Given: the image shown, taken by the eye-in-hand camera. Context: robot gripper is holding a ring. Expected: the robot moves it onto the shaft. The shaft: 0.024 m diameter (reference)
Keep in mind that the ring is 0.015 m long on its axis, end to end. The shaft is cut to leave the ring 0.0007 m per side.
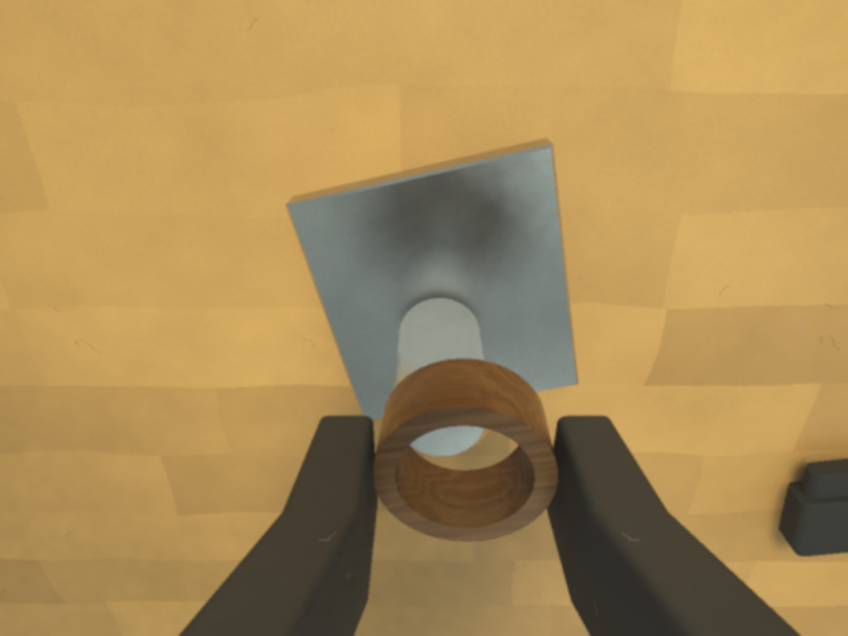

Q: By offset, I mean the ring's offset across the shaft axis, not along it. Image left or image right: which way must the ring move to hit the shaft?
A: Image left
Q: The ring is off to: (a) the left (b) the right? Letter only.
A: b
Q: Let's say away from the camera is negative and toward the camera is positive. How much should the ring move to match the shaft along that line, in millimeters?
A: -8 mm
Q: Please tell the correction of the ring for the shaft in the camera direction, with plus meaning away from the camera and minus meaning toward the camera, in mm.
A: +8 mm
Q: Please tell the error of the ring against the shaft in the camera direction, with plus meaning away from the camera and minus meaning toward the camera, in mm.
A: -8 mm
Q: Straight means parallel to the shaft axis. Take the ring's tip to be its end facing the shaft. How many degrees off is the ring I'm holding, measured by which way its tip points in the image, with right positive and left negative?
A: 2.4°
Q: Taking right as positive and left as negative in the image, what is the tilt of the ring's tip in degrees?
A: 2.4°
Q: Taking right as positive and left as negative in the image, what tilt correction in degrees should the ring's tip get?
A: -2.4°
